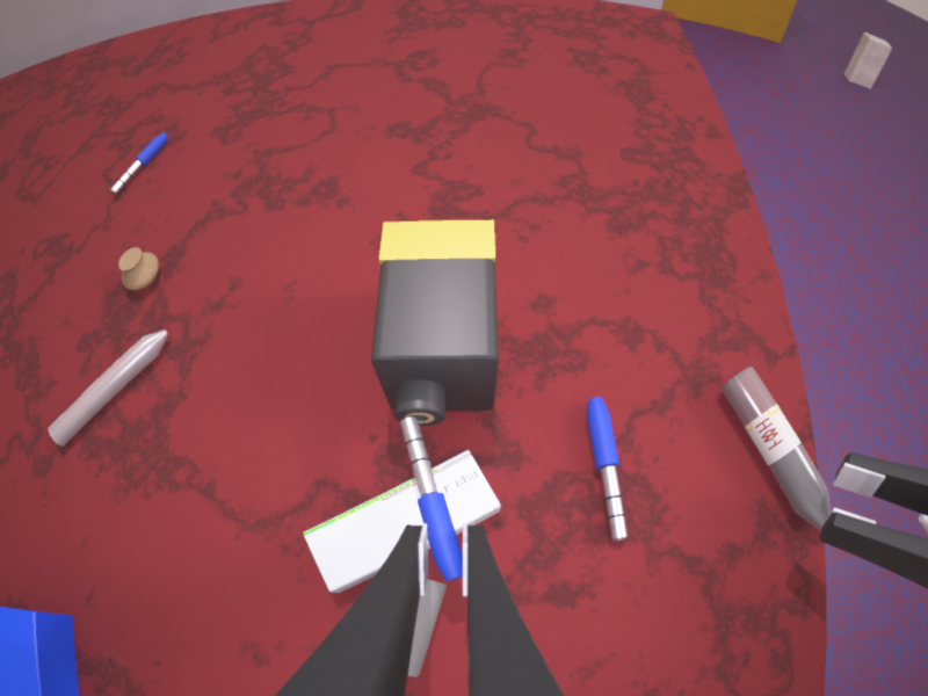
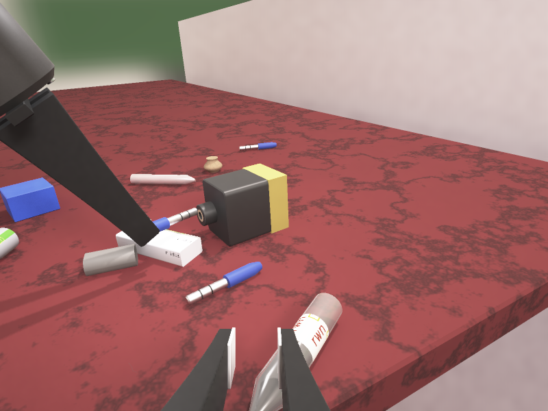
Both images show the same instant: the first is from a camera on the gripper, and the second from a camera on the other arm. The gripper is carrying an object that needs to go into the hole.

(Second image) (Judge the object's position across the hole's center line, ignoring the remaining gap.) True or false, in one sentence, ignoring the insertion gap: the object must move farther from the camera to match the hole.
False, it must not move farther from the camera.

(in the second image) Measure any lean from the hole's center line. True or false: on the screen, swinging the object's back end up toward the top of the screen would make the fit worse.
False

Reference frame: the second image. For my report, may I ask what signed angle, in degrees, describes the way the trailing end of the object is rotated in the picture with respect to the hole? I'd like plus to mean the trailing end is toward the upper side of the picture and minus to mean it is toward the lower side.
-4°

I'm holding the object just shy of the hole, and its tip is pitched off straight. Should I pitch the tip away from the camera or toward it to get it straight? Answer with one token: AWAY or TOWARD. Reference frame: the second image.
TOWARD

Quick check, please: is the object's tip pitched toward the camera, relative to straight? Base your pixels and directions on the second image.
No

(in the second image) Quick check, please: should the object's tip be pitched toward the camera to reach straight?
Yes

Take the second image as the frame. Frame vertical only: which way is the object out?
Toward the top
